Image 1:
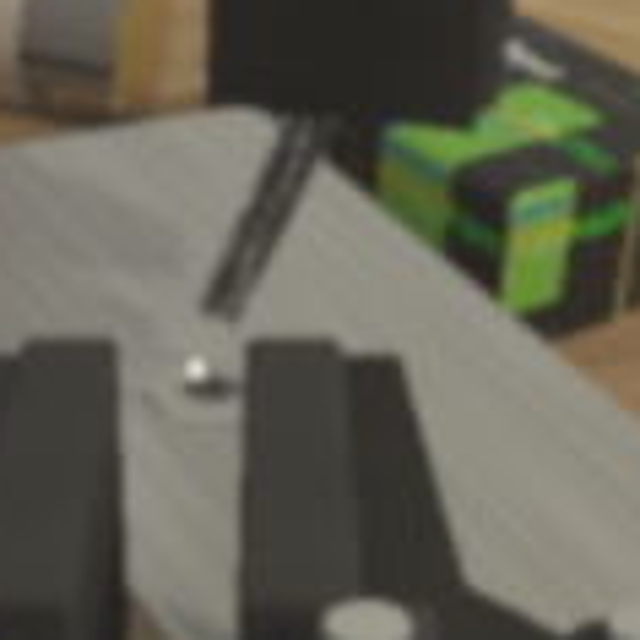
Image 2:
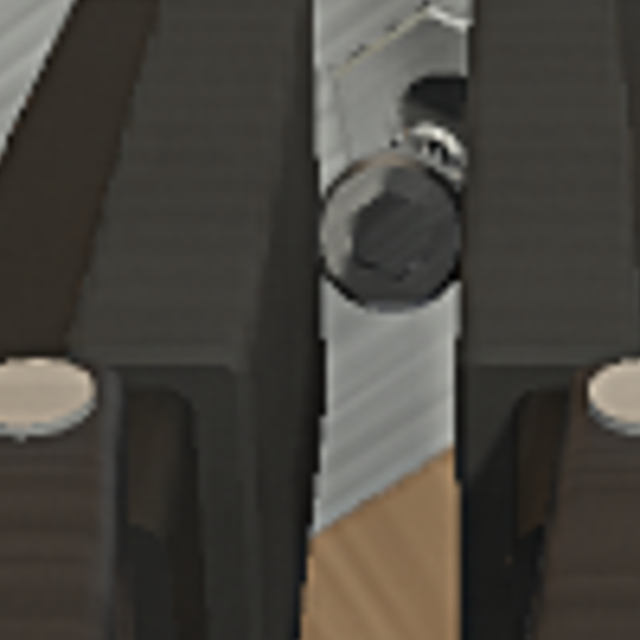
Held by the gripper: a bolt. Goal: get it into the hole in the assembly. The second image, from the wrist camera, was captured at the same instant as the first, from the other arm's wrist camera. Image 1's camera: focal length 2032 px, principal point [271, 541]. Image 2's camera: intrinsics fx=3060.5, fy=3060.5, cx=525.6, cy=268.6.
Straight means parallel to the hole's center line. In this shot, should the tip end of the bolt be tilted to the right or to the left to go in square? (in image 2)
It should be tilted to the left.
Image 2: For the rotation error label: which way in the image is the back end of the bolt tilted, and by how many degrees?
Left, 2°
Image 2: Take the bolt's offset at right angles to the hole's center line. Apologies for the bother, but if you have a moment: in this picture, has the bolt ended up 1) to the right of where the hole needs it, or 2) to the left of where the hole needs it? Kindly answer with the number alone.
2
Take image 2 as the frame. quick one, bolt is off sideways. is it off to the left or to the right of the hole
to the left
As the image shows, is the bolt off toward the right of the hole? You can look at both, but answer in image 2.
No
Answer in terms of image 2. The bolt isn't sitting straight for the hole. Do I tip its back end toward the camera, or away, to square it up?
Away
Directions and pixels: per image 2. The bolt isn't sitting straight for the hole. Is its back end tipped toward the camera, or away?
Toward
